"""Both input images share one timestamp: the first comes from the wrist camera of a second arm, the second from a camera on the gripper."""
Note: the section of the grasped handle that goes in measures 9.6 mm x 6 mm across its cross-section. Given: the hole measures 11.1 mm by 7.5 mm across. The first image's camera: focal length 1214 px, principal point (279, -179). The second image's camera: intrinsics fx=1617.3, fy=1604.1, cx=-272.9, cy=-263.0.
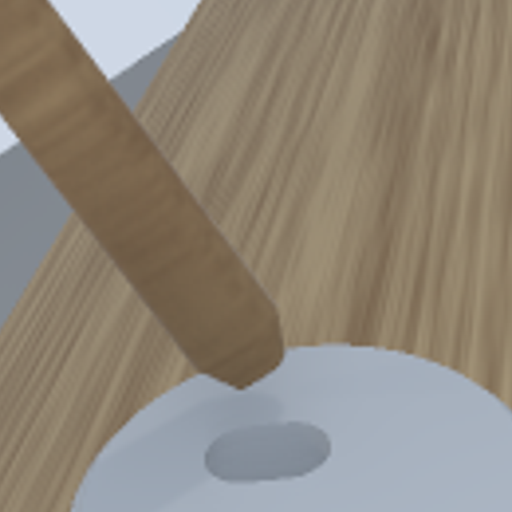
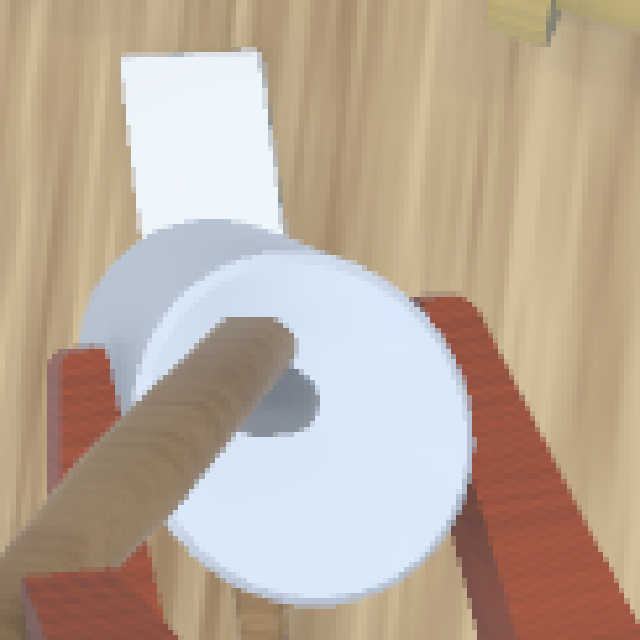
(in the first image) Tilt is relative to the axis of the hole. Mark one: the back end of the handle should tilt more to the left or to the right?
right
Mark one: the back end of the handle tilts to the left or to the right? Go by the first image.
left
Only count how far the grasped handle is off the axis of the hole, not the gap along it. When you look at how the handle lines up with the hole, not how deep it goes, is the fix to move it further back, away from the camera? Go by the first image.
No
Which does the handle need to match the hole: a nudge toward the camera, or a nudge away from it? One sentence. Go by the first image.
It needs a nudge toward the camera.
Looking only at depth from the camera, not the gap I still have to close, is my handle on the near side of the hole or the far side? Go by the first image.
It's on the far side.
